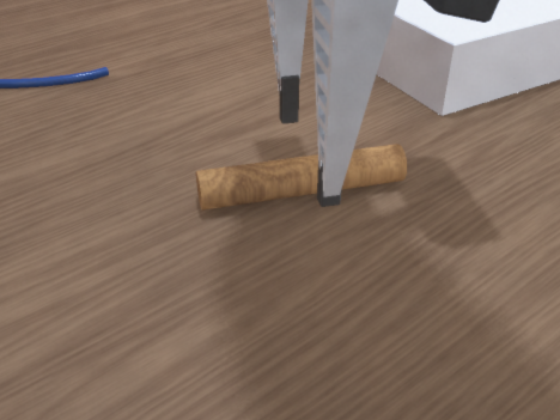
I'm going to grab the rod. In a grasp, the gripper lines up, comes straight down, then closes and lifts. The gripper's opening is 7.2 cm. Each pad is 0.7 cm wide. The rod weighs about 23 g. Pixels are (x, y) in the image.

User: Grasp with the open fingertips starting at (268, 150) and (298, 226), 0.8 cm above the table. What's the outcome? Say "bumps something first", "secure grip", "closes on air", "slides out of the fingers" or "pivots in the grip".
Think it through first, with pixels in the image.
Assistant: Way in: clear.
The fingers overlap it by 1.2 cm from their tips.
Width at the pads: 2.0 cm
Once gripped, the pads press on it head-on.
Weight: about 23 g
Center of mass: (302, 176), 1.2 cm horizontally from the middle of where it's gripped
The pads can hold that.
Answer: secure grip
